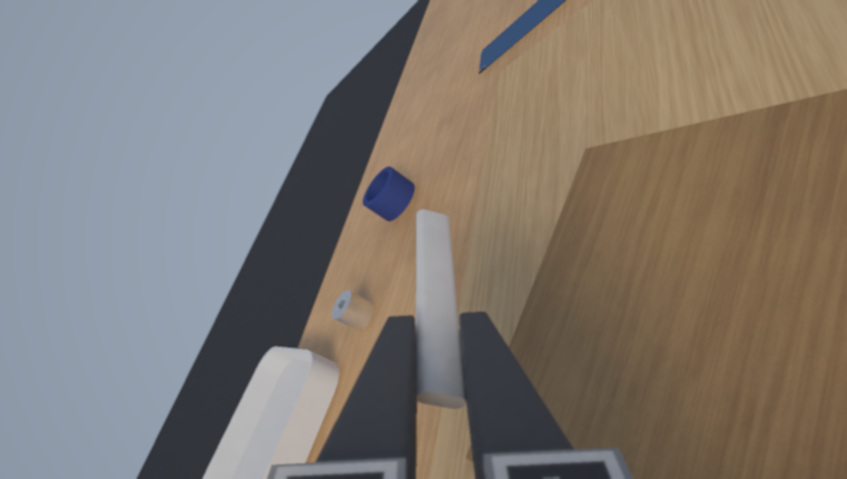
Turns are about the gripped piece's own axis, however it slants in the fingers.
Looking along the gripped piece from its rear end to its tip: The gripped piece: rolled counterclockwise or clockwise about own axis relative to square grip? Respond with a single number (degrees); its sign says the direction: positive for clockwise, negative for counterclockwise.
21
